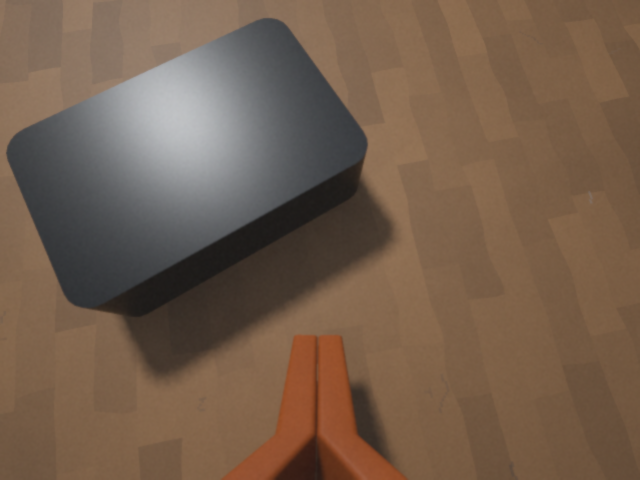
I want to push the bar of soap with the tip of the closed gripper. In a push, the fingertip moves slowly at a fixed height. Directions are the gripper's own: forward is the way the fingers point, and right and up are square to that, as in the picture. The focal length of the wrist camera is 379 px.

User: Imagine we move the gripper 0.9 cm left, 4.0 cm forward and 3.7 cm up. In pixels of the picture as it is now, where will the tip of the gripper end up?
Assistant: [289, 179]

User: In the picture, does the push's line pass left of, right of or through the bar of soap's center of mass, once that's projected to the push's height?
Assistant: Right of it

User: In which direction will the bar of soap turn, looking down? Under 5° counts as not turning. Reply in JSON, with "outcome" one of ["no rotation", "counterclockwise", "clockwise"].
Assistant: {"outcome": "counterclockwise"}
